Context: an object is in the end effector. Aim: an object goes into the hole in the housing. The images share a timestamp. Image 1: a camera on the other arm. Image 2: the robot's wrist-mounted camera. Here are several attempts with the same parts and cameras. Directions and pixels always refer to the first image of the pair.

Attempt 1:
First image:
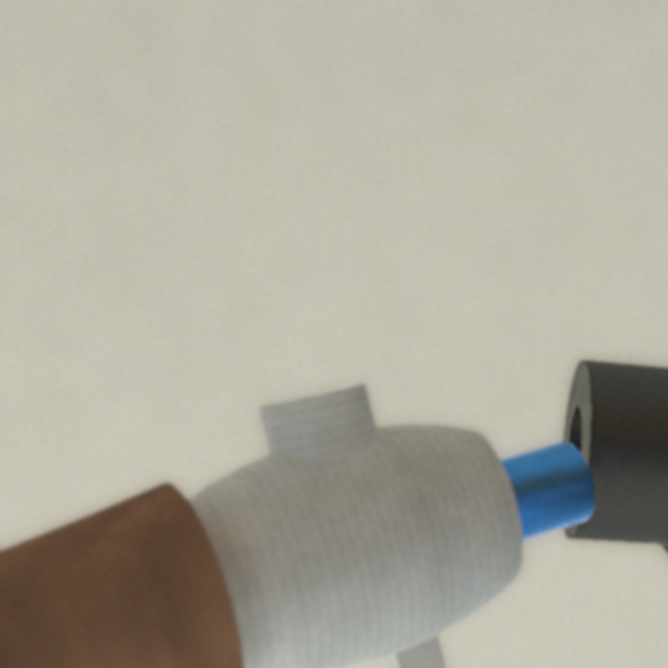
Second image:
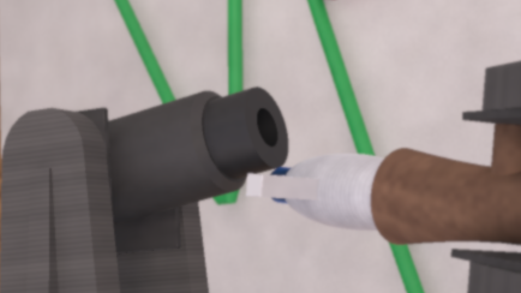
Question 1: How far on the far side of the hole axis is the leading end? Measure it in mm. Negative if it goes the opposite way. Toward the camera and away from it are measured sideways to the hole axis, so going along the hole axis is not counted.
-8.4
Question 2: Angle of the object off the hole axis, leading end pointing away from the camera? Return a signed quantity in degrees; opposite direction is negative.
19
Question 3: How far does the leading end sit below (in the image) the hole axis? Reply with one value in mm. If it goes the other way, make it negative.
1.9

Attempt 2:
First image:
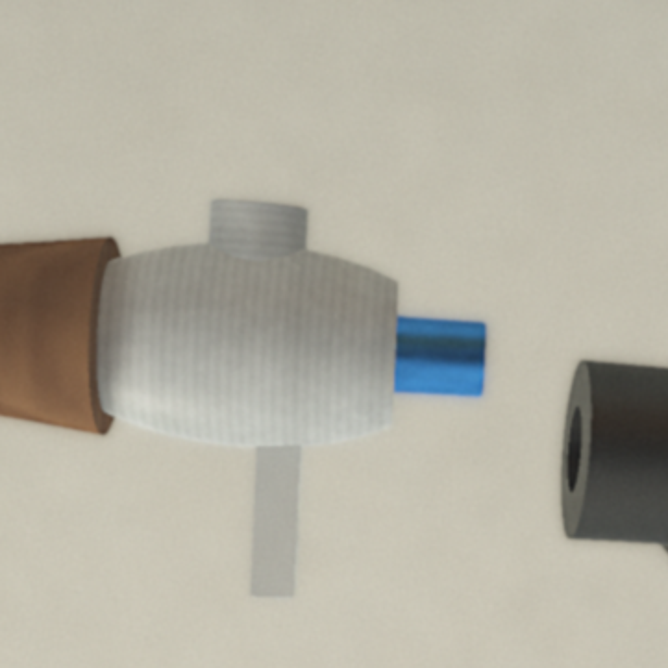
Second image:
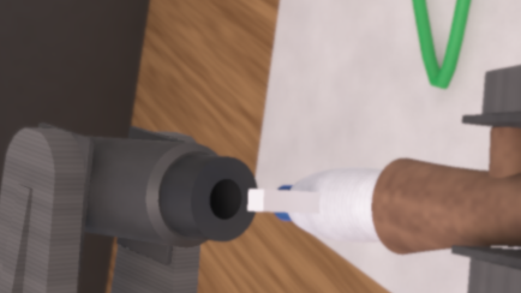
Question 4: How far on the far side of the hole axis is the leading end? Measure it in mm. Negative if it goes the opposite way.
0.0
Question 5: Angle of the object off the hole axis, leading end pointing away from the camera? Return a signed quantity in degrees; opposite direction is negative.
-3
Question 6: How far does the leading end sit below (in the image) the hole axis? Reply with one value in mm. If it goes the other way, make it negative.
-5.1

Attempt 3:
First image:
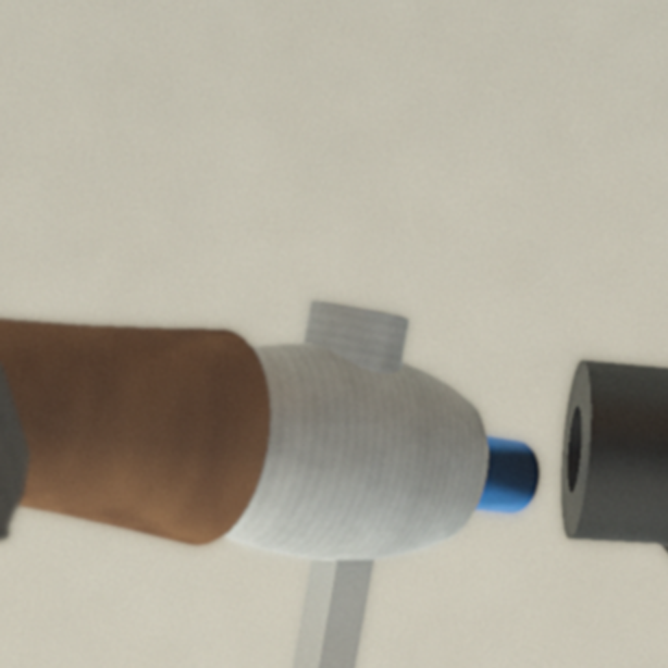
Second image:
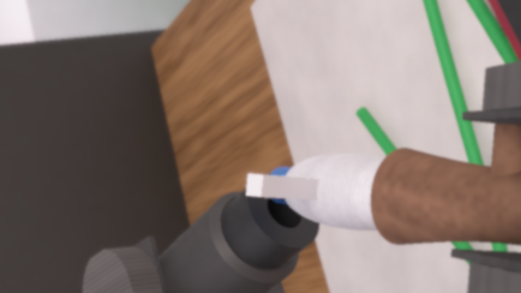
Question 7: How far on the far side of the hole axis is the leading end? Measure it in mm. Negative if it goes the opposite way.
2.2
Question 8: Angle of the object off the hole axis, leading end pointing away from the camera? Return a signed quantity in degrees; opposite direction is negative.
34
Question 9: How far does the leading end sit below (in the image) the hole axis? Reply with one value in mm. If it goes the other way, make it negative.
2.0

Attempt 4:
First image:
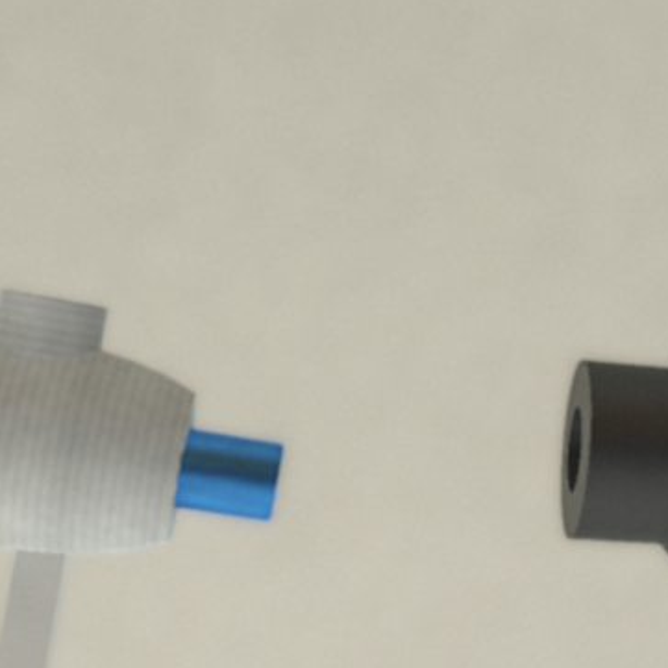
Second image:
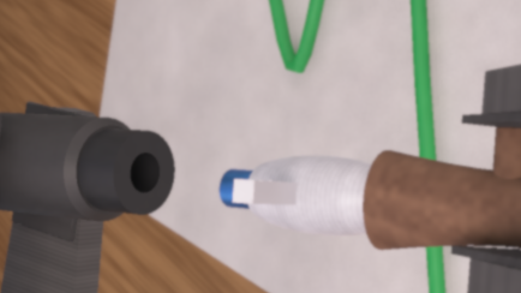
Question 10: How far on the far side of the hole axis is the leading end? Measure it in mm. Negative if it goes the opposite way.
-0.7
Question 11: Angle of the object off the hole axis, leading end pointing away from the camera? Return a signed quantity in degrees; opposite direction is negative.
0
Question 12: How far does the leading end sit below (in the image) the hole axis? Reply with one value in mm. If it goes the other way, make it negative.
3.3

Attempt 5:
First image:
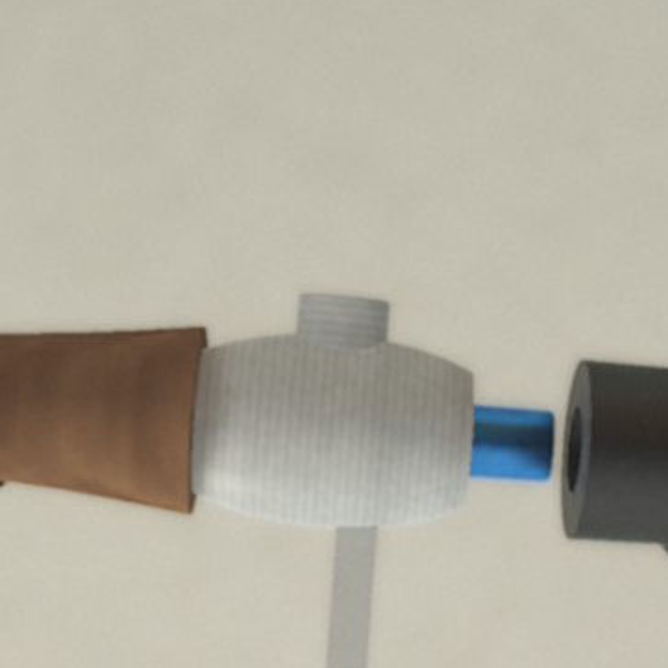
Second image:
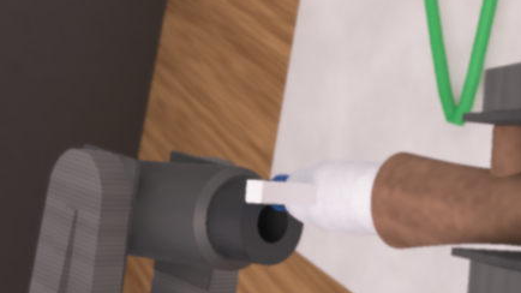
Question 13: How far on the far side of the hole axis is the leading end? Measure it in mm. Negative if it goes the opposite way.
4.2
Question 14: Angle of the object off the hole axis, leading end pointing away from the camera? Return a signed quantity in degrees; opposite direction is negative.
-1
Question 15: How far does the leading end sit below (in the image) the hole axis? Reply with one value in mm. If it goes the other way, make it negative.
-0.1

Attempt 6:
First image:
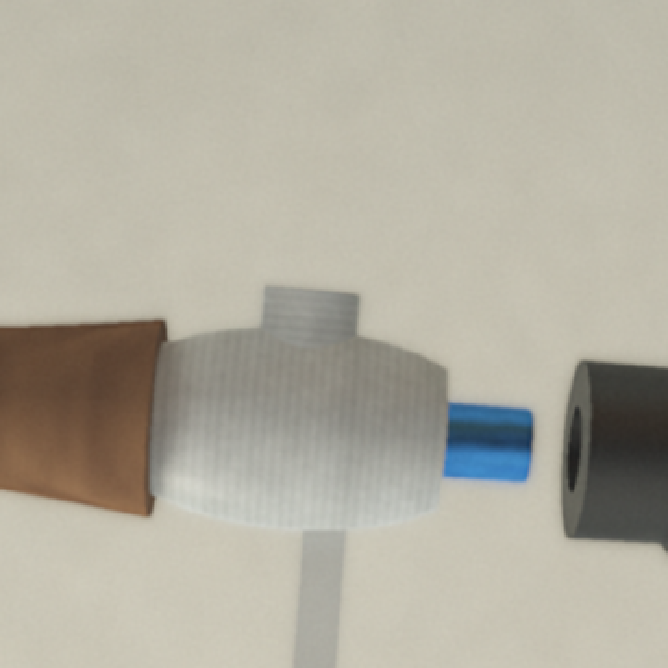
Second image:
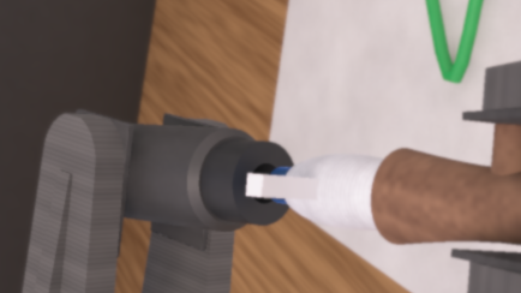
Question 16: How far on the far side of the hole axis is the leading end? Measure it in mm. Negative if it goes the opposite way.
0.0
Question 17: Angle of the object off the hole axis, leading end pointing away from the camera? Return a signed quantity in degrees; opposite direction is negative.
0
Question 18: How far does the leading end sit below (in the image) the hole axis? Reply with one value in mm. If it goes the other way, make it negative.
0.0
